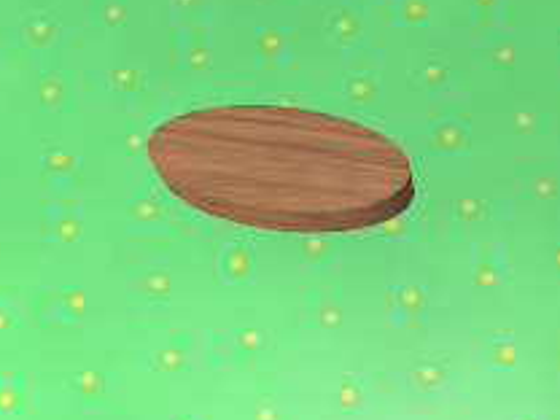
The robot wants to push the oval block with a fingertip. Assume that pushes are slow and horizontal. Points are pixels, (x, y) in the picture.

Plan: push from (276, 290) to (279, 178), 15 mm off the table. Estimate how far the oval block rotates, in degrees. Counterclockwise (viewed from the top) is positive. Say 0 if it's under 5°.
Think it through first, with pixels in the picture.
In the picture, it goes mostly up.
The center of mass is at (282, 168). Projected to the push's height, it's at (280, 162).
The push's line passes through the center of mass.
Pushing up, through the center of mass, slides it with almost no turn.
Answer: 0
